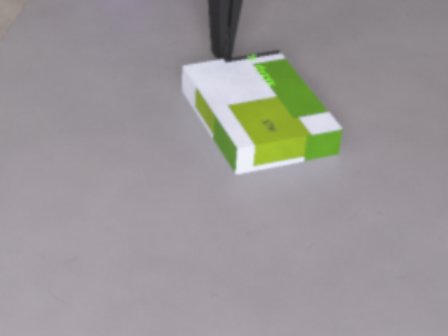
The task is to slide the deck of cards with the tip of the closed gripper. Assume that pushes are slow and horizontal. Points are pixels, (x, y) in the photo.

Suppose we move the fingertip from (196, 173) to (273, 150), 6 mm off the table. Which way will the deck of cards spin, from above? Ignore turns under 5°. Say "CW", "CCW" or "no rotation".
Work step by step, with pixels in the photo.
In the photo, it goes mostly right.
The center of mass is at (258, 108). Projected to the push's height, it's at (257, 113).
The push's line passes below the center of mass.
Pushing right, below the center of mass, turns it counterclockwise.
Answer: CCW
